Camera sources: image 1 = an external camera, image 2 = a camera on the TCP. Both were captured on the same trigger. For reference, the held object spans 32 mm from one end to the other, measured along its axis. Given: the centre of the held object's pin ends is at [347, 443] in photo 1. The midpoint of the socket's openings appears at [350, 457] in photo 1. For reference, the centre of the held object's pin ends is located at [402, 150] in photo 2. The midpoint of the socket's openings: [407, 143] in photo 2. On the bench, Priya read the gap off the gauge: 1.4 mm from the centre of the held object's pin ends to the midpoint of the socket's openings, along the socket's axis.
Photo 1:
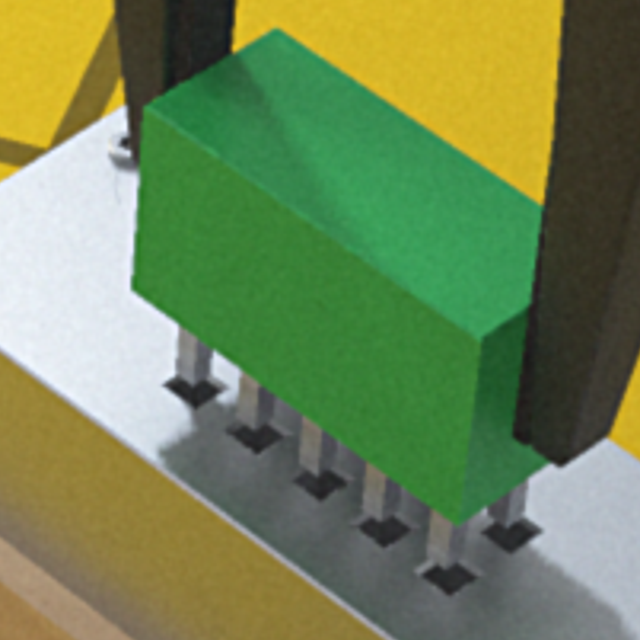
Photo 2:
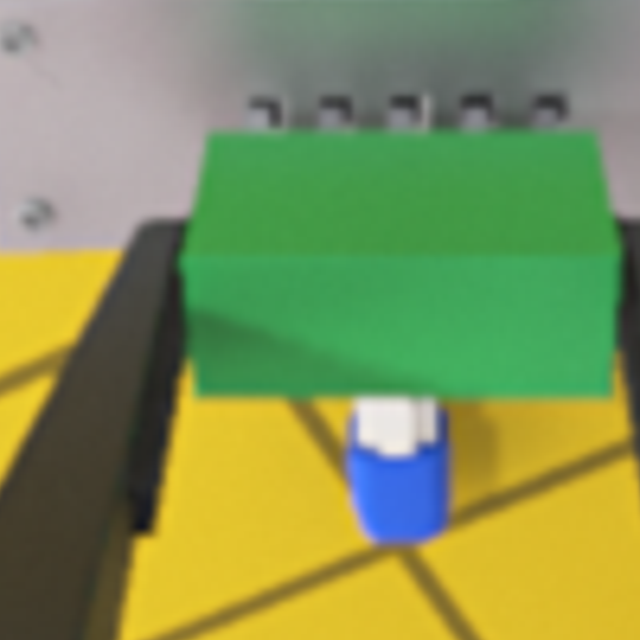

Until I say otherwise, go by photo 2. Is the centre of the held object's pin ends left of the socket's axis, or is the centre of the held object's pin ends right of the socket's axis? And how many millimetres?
1 mm left

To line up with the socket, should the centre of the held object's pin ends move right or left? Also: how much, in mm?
1 mm right
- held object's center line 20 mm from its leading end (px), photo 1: [364, 281]
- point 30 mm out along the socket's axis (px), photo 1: [379, 215]
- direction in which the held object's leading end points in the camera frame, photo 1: [-0.01, 0.73, 0.68]
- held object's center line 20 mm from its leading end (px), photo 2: [402, 255]
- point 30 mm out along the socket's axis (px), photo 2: [412, 309]
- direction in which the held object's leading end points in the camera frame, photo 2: [0.00, -0.40, 0.92]
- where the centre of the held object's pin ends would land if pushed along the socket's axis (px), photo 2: [402, 143]
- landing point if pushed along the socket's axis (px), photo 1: [345, 453]

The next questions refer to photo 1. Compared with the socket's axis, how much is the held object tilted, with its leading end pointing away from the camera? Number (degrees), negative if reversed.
-1
